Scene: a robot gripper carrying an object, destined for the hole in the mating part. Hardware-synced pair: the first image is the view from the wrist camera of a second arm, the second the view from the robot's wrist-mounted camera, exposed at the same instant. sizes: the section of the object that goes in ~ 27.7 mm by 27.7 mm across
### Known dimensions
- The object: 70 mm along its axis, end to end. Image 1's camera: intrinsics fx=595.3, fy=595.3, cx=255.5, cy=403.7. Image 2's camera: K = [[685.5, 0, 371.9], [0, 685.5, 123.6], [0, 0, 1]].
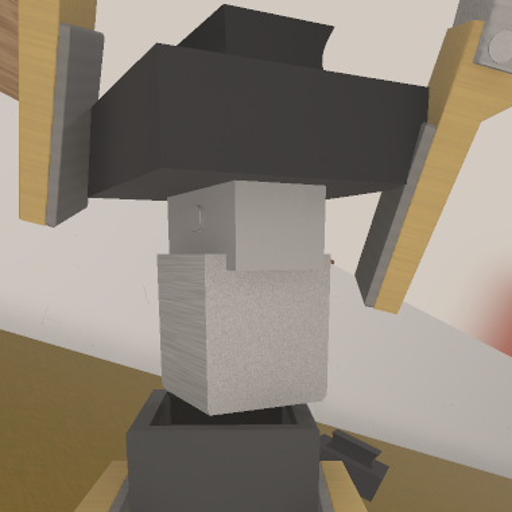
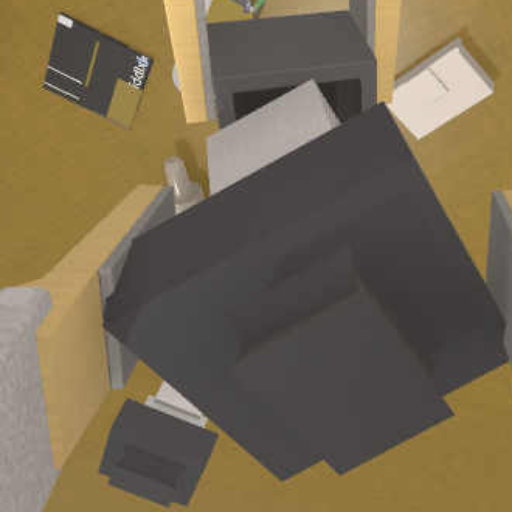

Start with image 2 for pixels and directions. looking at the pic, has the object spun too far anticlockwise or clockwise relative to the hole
anticlockwise

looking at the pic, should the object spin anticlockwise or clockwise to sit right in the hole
clockwise

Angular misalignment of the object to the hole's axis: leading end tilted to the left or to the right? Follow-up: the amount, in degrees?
0 degrees

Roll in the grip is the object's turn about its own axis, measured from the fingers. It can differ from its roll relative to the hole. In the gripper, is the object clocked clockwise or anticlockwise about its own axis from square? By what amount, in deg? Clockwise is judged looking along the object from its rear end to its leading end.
anticlockwise, 27 degrees
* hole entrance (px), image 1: [225, 406]
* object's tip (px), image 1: [240, 395]
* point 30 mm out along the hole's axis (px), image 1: [223, 270]
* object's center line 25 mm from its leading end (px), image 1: [240, 281]
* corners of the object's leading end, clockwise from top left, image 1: [166, 389], [264, 379], [322, 401], [209, 415]
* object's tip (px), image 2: [288, 148]
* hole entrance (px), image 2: [301, 139]
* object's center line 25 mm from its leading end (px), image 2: [305, 212]
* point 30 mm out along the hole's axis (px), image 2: [324, 215]
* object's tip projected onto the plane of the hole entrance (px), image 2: [287, 142]
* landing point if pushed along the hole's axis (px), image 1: [241, 406]
